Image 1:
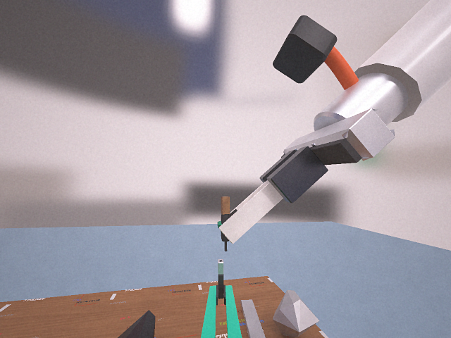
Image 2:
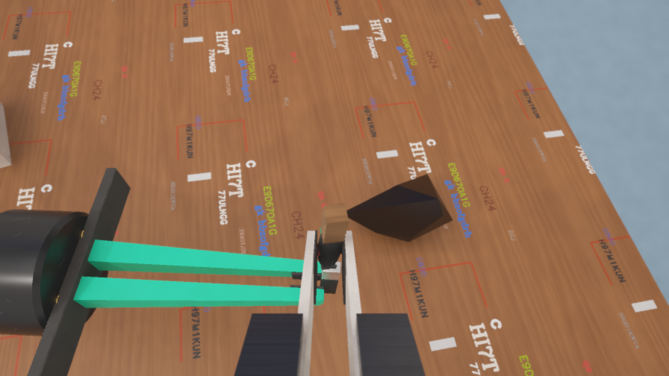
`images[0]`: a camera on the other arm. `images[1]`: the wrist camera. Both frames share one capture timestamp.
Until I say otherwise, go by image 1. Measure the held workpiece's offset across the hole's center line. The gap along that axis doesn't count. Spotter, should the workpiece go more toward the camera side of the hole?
No
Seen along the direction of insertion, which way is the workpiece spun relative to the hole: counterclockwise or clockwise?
It's spun counterclockwise.
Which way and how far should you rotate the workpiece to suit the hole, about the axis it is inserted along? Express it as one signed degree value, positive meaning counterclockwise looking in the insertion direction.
-12°
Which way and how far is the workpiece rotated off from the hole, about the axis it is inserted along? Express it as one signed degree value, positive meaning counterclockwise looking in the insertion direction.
+12°
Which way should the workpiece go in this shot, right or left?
It should go left.
